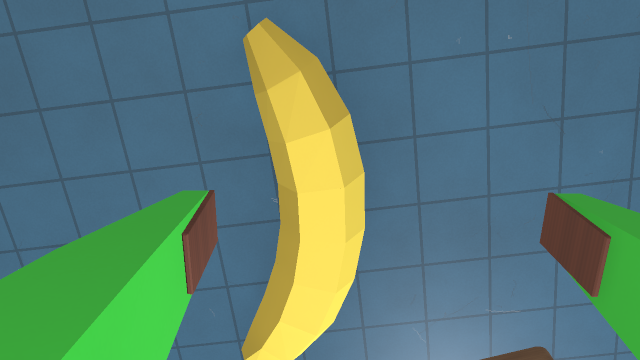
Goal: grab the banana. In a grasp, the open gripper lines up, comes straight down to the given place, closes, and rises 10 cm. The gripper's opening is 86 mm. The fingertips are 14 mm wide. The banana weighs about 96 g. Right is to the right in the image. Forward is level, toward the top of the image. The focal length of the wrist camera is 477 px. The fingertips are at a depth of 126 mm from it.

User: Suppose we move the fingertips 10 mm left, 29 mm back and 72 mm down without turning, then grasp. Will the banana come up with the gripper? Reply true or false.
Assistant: true

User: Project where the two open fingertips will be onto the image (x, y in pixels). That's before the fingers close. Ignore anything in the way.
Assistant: [232, 211] and [434, 213]

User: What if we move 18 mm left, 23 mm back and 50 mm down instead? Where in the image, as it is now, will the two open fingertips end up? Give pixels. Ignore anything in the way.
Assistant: [201, 218] and [428, 220]

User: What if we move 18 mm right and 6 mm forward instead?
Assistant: [284, 194] and [616, 197]
